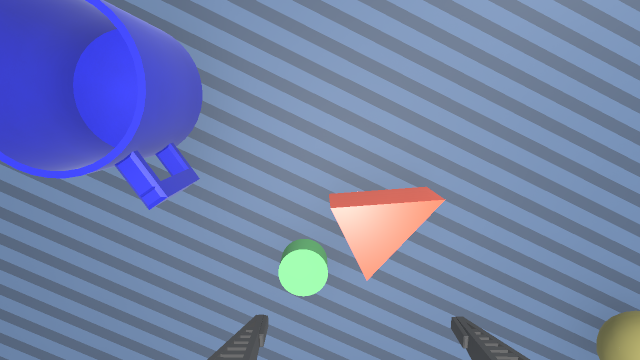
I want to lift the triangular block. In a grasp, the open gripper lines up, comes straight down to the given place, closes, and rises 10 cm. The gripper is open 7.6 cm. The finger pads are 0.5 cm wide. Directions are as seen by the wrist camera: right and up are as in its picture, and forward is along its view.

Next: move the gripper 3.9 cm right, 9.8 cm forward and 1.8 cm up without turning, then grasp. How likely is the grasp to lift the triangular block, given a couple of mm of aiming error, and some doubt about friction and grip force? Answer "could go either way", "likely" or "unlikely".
could go either way

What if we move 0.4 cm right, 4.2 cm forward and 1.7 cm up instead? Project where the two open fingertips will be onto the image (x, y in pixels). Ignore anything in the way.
(286, 259) and (432, 260)
